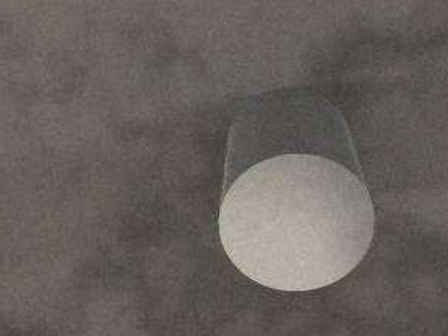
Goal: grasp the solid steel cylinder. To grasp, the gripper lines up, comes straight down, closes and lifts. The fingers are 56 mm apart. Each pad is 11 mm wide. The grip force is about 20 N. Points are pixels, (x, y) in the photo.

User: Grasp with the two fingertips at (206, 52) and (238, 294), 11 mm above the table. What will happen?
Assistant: It slips out as the fingers close.
